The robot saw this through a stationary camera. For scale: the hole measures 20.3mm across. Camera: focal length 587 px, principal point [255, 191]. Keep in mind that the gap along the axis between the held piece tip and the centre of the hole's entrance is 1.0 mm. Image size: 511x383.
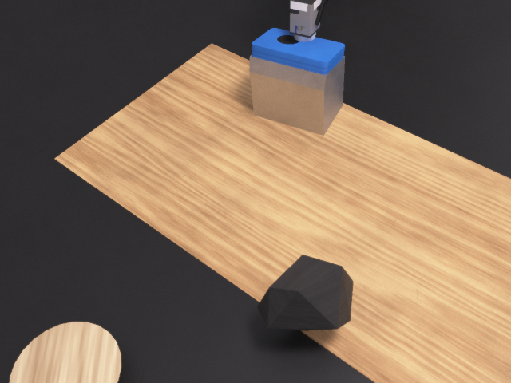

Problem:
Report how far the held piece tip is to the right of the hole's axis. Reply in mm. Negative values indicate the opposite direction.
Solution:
14.0
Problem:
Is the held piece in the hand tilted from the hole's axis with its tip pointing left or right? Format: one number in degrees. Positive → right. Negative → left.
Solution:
2
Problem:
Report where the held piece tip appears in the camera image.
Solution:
[304, 37]
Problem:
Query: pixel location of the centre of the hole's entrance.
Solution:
[288, 39]
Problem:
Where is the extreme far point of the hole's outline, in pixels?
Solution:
[288, 35]
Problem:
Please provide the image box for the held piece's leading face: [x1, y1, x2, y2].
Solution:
[294, 32, 314, 41]
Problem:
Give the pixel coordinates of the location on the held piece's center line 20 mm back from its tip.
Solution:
[305, 15]
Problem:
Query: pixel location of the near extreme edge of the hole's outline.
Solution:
[287, 44]
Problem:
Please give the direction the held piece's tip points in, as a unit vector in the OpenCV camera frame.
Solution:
[0.02, 0.75, 0.66]
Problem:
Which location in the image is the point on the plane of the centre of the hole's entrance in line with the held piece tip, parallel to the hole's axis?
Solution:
[304, 38]
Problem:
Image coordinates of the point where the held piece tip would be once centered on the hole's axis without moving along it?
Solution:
[288, 38]
